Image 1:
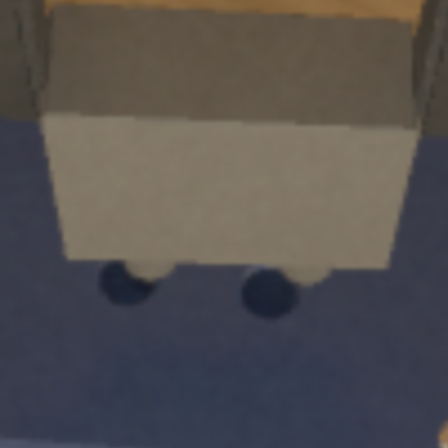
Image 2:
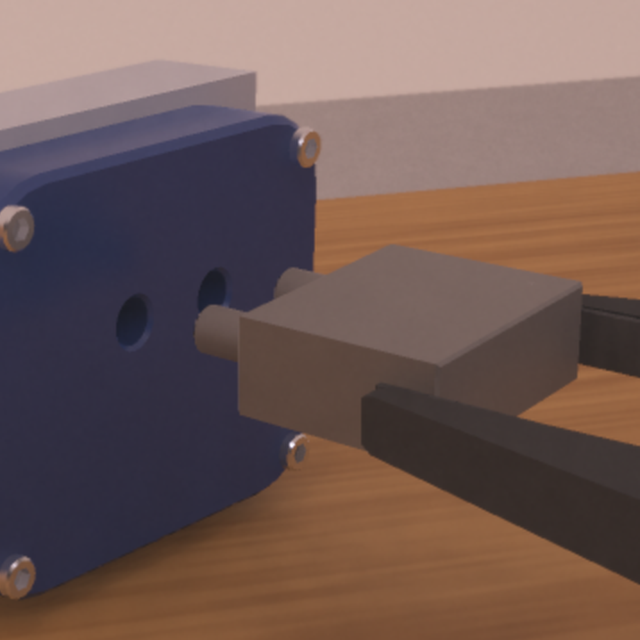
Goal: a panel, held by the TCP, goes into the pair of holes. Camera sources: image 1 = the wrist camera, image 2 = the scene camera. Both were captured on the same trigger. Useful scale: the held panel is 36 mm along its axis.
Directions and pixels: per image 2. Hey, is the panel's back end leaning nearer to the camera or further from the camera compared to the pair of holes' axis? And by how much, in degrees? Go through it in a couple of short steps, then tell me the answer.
If it were straight, the panel would be seen about 56° from end-on
It's seen about 58° from end-on
Its back end leans 58 - 56 = 2° further from the camera, so its leading end points nearer to the camera
Answer: Further, 2°
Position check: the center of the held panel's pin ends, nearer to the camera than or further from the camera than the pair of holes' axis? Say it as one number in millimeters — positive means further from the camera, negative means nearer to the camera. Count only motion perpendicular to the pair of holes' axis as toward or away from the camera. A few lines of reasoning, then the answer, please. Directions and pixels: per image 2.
Image 2: leading end at x=246, y=308, pair of holes at x=176, y=308
Image 1: leading end at x=228, y=259, pair of holes at x=198, y=283
Let g be the gap along the axis, d the offset away from image 2's camera, and s the offset downward in image 2
s ≈ -2.1 mm
In image 2 it looks 8.6 mm out along the axis: 0.81 g + 0.58 d = 8.6
In image 1 it looks 3.2 mm across the axis (right is positive): -0.91 d + 0.42 s = 3.2
Solving: g = 13.8 mm, d = -4.5 mm
Answer: -4.5
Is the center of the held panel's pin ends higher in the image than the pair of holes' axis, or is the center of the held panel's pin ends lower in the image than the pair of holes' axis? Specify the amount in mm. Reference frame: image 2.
Higher, 2.1 mm
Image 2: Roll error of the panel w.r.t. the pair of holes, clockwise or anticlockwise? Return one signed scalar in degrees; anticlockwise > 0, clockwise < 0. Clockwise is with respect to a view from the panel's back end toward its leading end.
4
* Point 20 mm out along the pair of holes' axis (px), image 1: x=200, y=201
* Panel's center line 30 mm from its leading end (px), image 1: x=232, y=106
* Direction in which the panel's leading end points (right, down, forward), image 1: [-0.10, 0.39, 0.92]
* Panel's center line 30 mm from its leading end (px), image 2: x=461, y=360
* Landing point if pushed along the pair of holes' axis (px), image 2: x=160, y=288
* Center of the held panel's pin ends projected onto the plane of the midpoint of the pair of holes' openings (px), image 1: x=224, y=312
